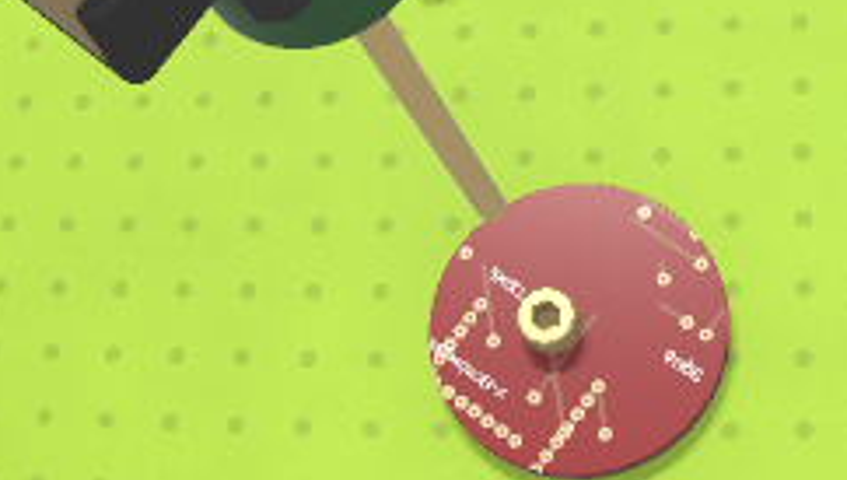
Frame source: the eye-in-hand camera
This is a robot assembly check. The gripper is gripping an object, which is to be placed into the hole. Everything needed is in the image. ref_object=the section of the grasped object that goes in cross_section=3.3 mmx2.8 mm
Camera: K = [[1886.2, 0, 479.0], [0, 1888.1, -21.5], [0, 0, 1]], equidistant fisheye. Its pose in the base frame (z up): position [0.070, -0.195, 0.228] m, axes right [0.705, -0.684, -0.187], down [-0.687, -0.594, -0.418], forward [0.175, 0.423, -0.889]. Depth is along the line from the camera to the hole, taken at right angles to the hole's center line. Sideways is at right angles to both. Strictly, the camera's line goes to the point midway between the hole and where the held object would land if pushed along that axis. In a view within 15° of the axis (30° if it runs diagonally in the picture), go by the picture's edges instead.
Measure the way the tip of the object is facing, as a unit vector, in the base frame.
[0.01, -0.03, -1.00]
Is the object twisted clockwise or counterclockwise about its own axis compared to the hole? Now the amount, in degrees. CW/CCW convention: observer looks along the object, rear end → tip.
Unclear from this view: probably between 8.0 degrees clockwise and 24.0 degrees counterclockwise. A closer look or another angle would help.
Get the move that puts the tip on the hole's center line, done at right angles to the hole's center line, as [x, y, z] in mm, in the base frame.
[-1.7, -2.2, 0.0]
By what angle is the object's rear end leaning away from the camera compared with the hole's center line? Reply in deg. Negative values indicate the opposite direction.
1.8
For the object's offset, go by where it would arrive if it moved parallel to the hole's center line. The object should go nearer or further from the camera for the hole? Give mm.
Nearer, 2.5 mm.
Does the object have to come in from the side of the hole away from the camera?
Yes
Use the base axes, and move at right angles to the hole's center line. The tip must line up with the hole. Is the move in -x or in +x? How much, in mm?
-x, 1.7 mm
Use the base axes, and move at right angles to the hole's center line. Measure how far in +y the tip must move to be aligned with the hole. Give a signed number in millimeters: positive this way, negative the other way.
-2.2
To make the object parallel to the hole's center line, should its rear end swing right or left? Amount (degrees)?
right, 1.2 degrees
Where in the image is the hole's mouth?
x=545, y=315
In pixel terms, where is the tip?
x=493, y=209
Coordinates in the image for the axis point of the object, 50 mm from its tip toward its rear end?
x=363, y=12
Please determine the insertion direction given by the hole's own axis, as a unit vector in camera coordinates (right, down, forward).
[0.19, 0.42, 0.89]
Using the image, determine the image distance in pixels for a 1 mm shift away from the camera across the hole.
7.8
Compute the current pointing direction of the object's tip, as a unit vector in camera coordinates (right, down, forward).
[0.22, 0.43, 0.88]
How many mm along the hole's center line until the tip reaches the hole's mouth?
33.7 mm
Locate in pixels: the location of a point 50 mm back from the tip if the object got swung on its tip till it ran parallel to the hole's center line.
x=382, y=19
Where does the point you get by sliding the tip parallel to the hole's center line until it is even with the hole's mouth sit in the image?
x=542, y=293
